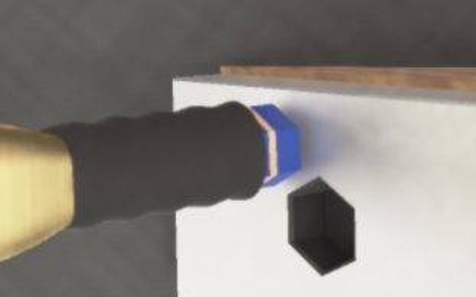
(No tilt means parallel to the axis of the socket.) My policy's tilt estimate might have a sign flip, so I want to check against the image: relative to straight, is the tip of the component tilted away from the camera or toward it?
The tip is tilted toward the camera.

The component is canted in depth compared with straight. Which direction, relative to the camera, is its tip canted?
Toward the camera

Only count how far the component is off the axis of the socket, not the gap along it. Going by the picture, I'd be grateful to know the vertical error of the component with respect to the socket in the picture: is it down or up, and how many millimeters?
Up, 11.9 mm

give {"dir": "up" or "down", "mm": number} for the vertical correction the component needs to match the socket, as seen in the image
{"dir": "down", "mm": 11.9}

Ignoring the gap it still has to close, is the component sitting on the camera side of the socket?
No
